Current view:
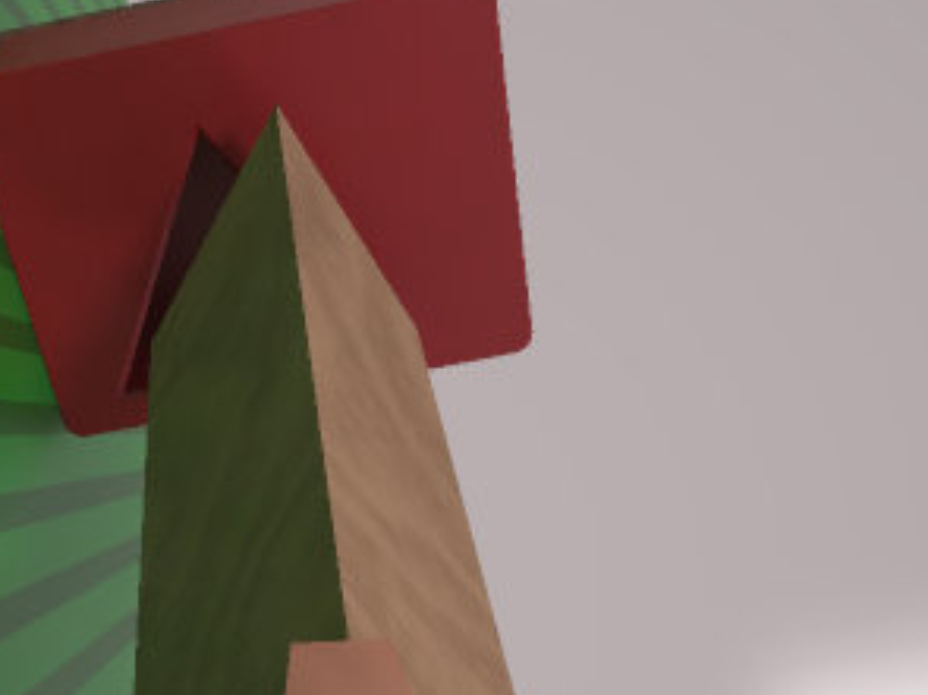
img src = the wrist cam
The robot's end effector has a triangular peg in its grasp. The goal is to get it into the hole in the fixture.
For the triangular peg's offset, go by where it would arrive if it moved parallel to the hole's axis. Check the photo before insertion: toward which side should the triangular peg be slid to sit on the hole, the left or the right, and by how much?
The left, 7.7 mm
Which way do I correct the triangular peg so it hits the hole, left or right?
left
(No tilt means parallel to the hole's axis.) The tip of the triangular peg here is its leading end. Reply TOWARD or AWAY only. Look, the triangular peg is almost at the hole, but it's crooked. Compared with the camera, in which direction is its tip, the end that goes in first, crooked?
TOWARD
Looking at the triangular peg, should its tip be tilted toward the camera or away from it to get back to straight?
away
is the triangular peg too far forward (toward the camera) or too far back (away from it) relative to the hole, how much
too far forward, 9.5 mm
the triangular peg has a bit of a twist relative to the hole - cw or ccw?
cw
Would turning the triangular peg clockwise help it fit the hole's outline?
No.
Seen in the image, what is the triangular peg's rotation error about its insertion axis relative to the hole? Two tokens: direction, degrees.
clockwise 9
